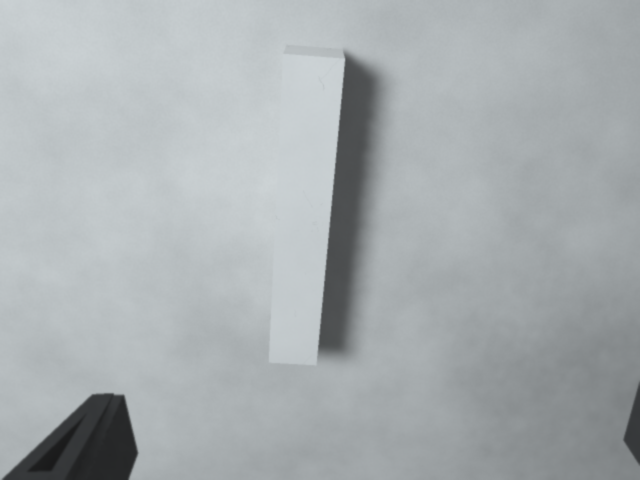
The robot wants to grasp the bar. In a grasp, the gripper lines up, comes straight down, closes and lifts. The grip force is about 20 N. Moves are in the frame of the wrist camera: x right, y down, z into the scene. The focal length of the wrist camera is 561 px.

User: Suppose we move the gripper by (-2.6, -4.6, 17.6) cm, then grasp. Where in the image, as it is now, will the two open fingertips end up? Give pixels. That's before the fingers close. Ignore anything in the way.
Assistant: (194, 223) and (390, 217)

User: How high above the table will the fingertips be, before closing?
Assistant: 1.4 cm

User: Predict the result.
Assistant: It's held firmly, and lifts cleanly.
